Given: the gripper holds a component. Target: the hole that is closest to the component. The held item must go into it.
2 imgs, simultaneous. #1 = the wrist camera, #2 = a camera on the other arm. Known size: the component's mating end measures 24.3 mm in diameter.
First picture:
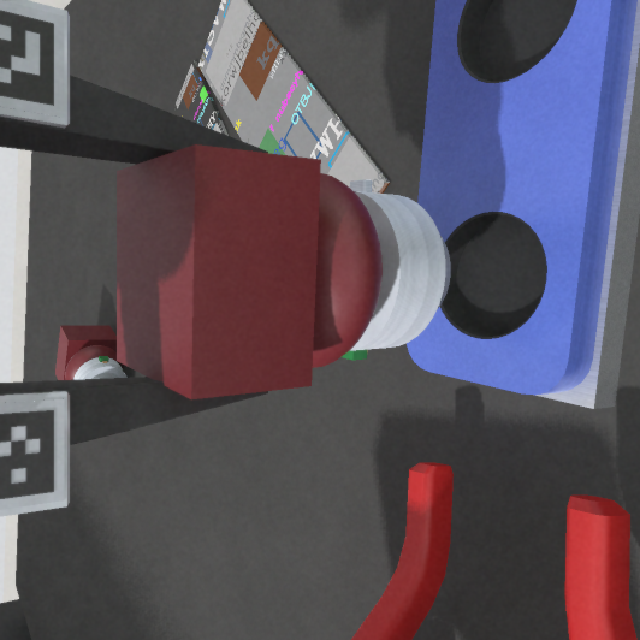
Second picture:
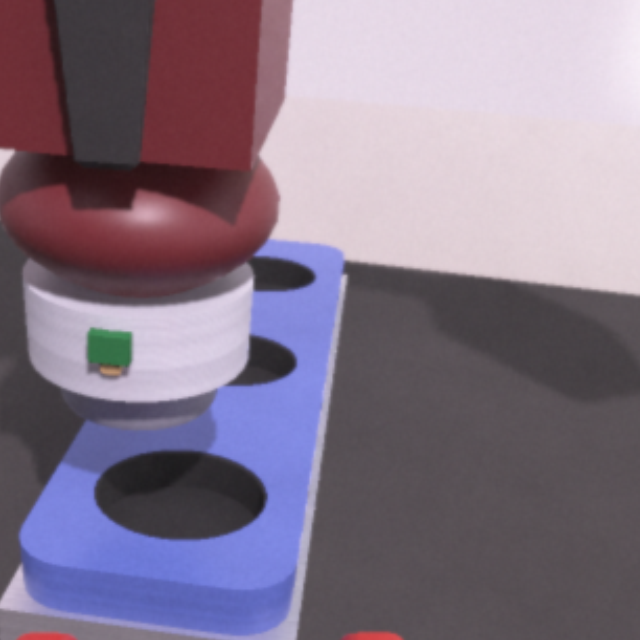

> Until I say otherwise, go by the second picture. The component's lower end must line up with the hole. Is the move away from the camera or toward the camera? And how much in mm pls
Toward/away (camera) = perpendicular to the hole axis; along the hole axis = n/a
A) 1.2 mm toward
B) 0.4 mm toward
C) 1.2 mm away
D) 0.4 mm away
A
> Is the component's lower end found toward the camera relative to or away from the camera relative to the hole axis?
Away
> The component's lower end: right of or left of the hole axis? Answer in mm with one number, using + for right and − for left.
-6.9
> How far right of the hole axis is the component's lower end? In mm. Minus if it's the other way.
-6.9
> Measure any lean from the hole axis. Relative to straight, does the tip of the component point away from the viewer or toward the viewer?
away
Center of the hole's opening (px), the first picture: (485, 275)
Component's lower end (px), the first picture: (408, 272)
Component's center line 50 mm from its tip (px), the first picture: (209, 271)
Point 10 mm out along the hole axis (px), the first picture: (455, 274)
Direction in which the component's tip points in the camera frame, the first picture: [0.88, -0.04, 0.48]
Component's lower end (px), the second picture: (139, 393)
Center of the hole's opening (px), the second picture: (180, 491)
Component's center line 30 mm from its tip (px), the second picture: (138, 193)
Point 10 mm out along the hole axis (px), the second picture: (182, 437)
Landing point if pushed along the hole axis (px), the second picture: (139, 487)
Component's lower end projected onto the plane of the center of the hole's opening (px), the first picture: (459, 275)
